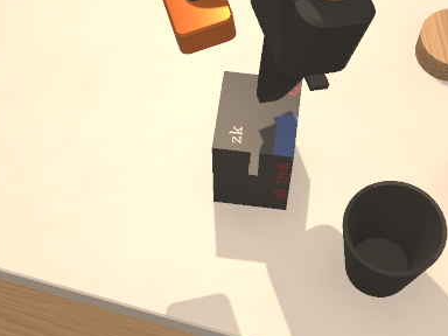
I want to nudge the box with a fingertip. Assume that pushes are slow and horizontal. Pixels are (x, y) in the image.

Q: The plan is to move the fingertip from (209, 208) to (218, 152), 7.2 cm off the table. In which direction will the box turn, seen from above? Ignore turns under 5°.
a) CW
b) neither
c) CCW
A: a
